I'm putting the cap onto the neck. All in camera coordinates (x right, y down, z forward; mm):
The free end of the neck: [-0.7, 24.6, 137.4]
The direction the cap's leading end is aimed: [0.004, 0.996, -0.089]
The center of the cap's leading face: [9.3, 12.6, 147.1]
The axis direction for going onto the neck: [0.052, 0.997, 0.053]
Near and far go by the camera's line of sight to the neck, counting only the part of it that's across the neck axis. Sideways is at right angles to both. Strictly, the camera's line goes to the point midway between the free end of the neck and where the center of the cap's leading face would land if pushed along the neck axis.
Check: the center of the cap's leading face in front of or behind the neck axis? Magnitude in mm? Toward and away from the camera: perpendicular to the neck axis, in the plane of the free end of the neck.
behind, 10.6 mm
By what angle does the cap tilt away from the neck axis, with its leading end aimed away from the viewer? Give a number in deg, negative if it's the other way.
-8
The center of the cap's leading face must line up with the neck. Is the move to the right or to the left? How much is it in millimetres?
left, 10.3 mm
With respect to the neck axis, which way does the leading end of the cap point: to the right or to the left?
left
